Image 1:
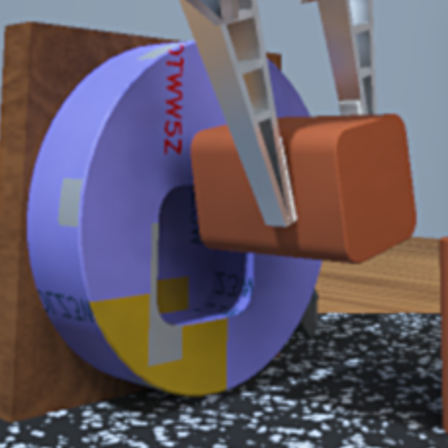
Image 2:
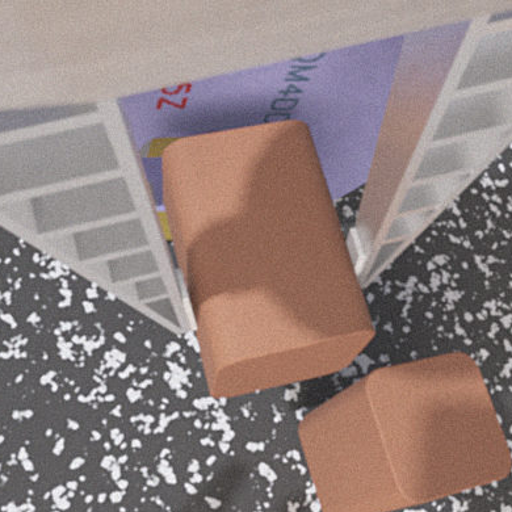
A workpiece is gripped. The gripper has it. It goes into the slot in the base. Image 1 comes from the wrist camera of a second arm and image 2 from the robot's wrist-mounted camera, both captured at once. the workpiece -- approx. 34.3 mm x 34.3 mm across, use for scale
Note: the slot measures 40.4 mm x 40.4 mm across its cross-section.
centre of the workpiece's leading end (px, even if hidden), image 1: x=234, y=180
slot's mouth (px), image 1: x=208, y=251
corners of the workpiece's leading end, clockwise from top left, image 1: x=188, y=134, x=263, y=116, x=276, y=222, x=202, y=251
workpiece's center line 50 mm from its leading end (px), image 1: x=375, y=185
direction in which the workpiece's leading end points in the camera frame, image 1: [-0.75, 0.10, 0.65]
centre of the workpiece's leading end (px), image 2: x=232, y=167
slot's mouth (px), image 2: x=205, y=173
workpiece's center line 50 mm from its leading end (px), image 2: x=287, y=363
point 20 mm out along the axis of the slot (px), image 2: x=220, y=239
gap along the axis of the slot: 11 mm
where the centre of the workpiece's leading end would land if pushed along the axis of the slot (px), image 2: x=222, y=127
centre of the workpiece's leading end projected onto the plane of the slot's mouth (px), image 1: x=208, y=179
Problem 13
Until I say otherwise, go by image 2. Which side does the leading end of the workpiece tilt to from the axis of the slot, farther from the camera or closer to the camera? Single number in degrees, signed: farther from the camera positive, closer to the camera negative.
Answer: 0
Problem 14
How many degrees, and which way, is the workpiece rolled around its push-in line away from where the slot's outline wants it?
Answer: 11° counterclockwise.
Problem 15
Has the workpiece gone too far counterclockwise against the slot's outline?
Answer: Yes
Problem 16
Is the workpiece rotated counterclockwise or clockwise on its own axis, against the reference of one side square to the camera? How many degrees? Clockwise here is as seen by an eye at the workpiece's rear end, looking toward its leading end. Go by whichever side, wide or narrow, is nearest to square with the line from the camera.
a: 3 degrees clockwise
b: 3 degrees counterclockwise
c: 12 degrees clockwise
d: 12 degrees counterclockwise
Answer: c
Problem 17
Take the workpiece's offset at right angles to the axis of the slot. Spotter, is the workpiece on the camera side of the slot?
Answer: Yes
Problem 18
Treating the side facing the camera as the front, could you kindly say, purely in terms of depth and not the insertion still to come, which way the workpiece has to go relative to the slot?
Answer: Toward the back
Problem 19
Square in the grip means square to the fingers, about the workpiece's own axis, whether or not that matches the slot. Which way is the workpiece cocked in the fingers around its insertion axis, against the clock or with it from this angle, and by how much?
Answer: With the clock, 6°
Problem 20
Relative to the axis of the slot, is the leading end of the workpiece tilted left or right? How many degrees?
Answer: left, 2 degrees
